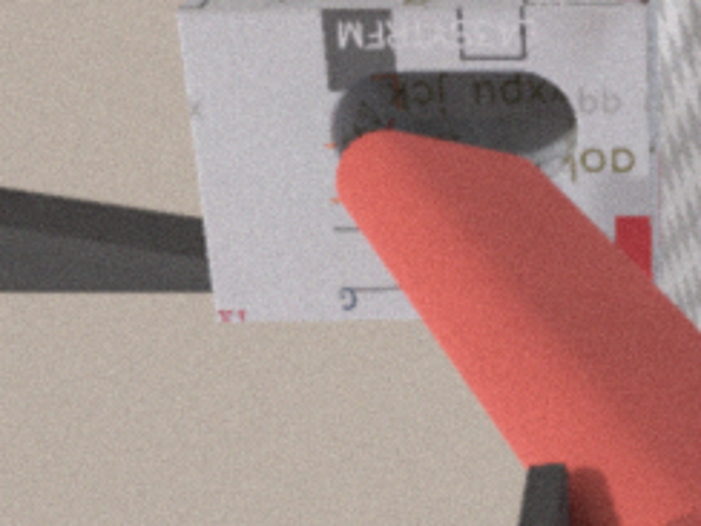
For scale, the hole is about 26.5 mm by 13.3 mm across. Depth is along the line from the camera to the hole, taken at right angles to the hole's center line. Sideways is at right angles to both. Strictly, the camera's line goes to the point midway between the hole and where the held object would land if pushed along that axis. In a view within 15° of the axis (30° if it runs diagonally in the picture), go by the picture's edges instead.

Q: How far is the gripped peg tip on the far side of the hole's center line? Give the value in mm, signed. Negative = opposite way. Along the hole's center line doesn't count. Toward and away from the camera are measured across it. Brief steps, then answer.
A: Tip at (444, 189), hole at (455, 131)
Gap along the axis ≈ 10.3 mm
Pushed straight in, it lands at (455, 157)
Its miss has a component of 24.3 px further from the camera
Scale that way ≈ 8.7 px/mm
Offset = 24.3 / 8.7 = 2.8 mm
Answer: 2.8
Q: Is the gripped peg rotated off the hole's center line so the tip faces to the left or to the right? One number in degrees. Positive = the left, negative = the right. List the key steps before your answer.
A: Tip at (444, 189)
50 mm back along its center line: (597, 371)
If it were straight, that would be at (375, 398)
The difference has a component of 202.4 px to the right
At about 12.11 px/mm, that's 202.4 / 12.11 = 16.7 mm
Its tail end leans asin(16.7 / 50) = 20° that way, so its tip points to the left
Answer: 20
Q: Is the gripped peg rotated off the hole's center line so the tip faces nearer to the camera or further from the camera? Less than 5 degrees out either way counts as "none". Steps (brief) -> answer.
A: Tip at (444, 189)
50 mm back along its center line: (597, 371)
If it were straight, that would be at (375, 398)
The difference has a component of 77.9 px nearer to the camera
At about 10.84 px/mm, that's 77.9 / 10.84 = 7.2 mm
Its tail end leans asin(7.2 / 50) = 8° that way, so its tip points further from the camera
Answer: further
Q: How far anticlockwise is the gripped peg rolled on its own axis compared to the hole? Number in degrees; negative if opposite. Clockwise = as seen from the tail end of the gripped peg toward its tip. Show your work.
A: Across its tip, its midline runs from (433, 234) to (456, 143)
Matched to the hole, that would run from (448, 234) to (441, 143)
So it's rolled about 19° clockwise
Answer: -19
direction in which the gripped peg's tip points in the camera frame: [-0.38, -0.39, 0.84]
